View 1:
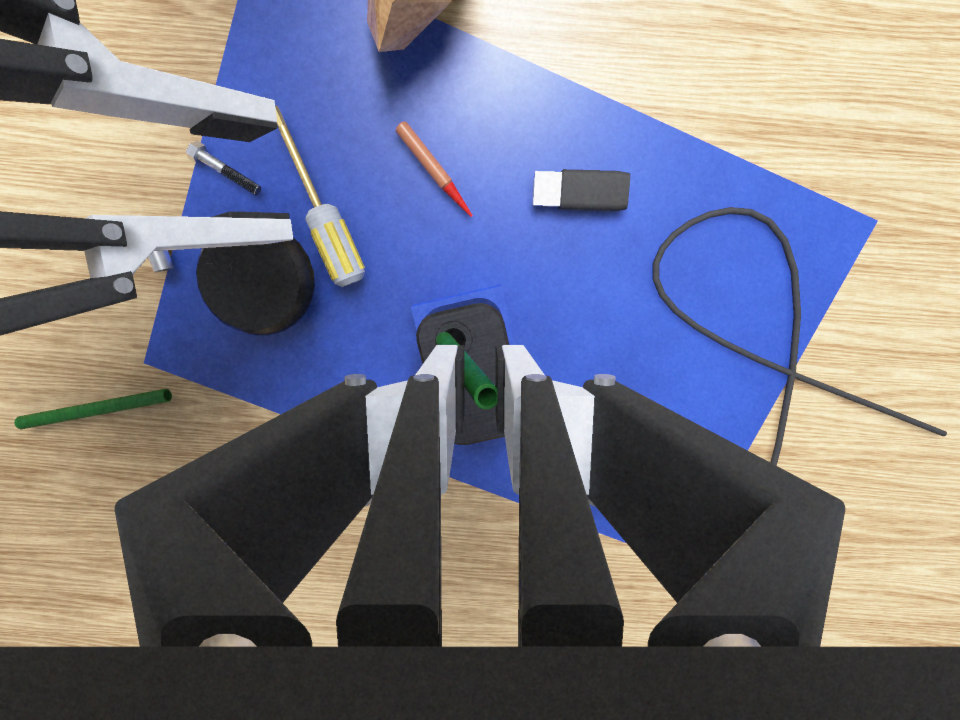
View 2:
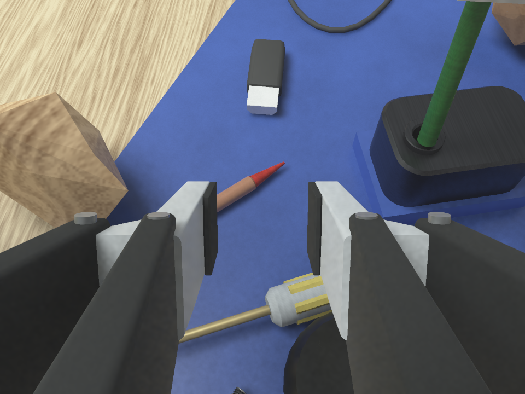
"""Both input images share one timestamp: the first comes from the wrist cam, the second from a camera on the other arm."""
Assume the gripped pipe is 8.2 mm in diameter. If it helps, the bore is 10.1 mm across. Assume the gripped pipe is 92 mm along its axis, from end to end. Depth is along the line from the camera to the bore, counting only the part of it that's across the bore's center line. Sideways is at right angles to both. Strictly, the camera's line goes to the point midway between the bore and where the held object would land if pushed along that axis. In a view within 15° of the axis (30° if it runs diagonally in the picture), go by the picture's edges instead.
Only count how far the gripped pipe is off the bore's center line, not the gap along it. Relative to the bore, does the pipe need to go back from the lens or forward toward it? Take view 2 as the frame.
Back from the lens, 4.1 mm.
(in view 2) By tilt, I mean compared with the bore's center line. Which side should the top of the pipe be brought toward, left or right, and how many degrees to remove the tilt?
Right, 5°
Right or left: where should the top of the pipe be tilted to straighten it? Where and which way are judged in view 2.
right
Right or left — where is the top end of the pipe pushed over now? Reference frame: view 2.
It is pushed over to the left.
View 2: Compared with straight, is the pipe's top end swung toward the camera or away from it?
The top end is swung away from the camera.
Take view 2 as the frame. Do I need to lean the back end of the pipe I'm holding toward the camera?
Yes.
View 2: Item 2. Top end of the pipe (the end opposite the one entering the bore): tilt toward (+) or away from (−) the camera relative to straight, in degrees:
-11°
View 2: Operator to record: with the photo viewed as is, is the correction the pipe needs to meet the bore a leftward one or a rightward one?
Leftward
